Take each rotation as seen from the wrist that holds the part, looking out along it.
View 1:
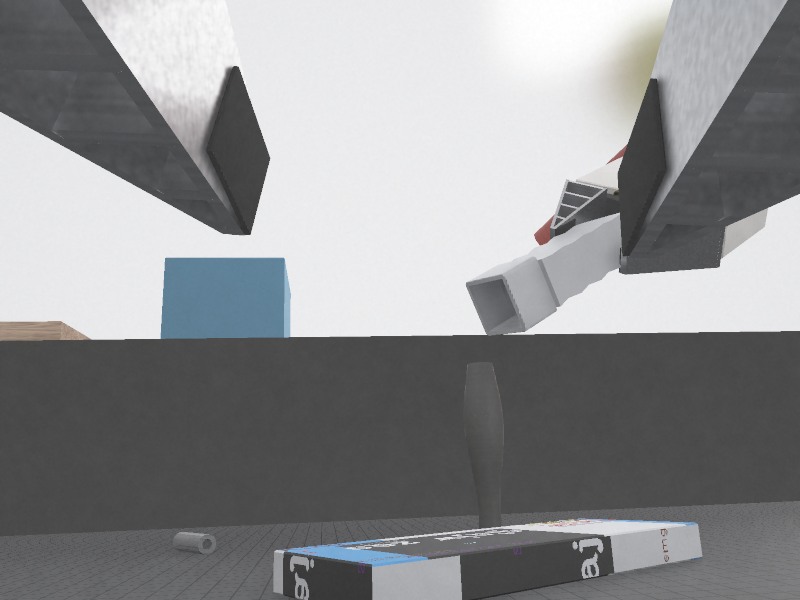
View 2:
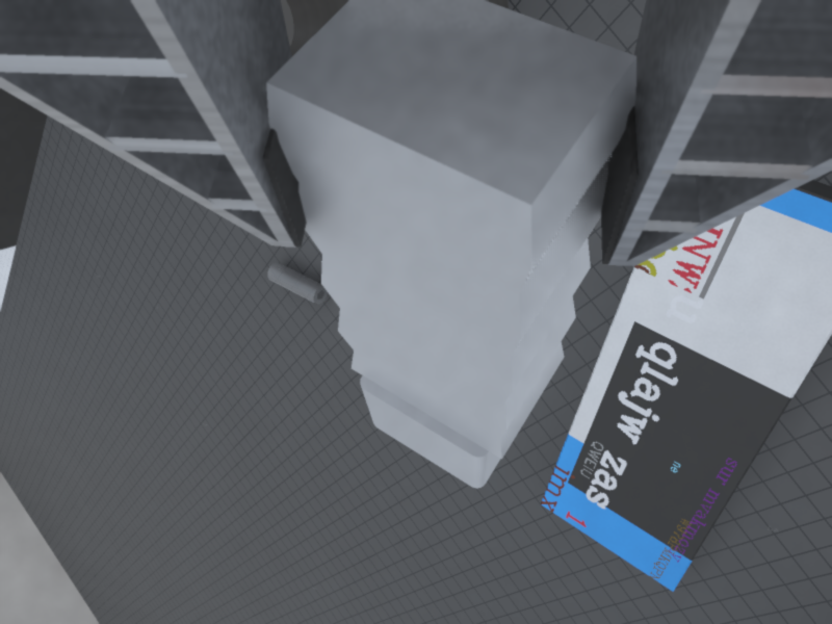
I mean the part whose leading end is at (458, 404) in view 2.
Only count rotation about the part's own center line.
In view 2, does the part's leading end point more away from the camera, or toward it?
away
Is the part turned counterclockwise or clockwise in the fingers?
clockwise
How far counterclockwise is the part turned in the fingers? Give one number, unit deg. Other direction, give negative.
-27
